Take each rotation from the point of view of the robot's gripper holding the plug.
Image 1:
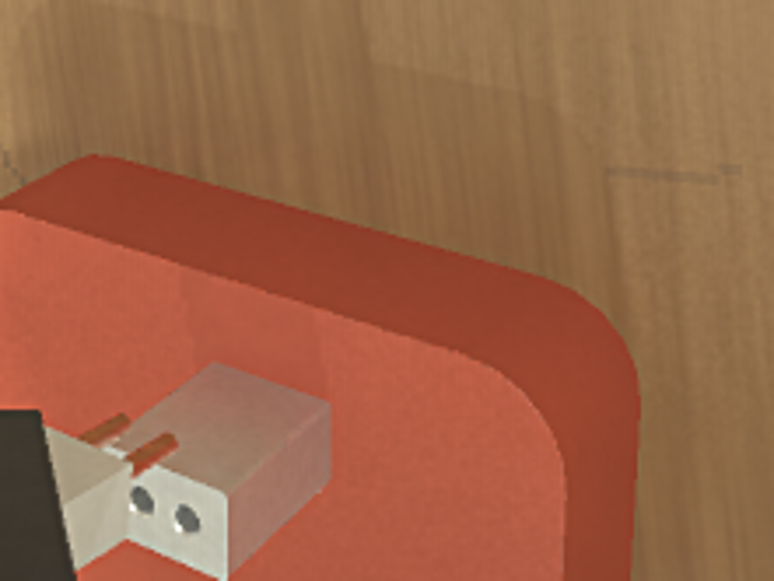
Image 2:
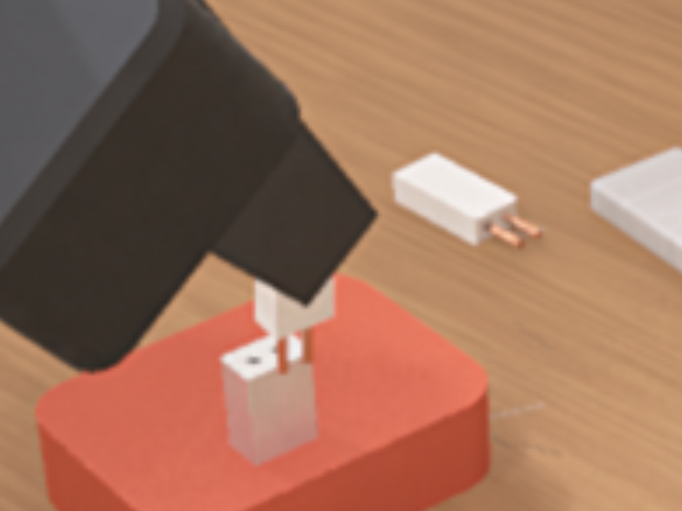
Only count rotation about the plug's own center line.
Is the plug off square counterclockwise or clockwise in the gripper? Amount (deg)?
0 degrees
